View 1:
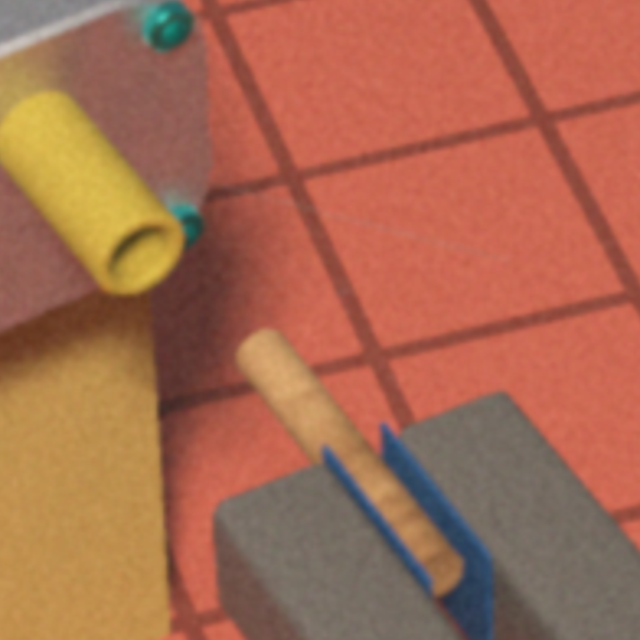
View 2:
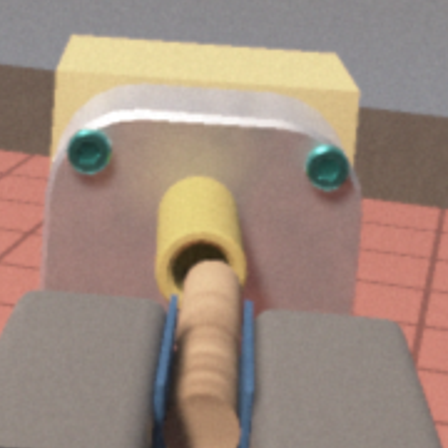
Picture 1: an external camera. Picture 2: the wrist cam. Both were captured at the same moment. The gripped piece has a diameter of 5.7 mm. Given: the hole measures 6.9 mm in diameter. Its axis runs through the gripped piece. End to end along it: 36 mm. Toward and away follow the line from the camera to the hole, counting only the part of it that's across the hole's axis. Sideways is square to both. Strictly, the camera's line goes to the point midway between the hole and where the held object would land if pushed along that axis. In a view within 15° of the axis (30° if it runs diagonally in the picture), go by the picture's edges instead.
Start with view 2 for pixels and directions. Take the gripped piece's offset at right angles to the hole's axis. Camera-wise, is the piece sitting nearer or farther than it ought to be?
nearer

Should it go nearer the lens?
No

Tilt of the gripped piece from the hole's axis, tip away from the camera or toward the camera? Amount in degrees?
Away, 3°

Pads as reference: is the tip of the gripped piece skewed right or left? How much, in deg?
0°

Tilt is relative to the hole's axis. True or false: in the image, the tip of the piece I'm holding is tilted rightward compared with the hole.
True

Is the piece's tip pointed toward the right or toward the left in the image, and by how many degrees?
Toward the right, 3°
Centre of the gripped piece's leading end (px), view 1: (260, 351)
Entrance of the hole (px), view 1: (141, 256)
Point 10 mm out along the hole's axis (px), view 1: (189, 313)
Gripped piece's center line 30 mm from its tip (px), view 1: (407, 538)
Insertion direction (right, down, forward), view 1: [-0.47, -0.56, 0.69]
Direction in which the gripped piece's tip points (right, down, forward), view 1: [-0.42, -0.54, 0.73]
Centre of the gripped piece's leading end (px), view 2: (212, 288)
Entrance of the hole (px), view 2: (201, 273)
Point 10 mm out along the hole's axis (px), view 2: (203, 303)
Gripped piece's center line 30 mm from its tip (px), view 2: (203, 402)
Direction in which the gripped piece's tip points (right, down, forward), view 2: [0.03, -0.06, 1.00]
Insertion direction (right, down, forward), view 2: [-0.02, -0.10, 0.99]
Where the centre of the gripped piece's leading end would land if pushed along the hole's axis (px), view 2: (207, 217)
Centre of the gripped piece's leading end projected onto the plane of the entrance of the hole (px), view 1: (140, 209)
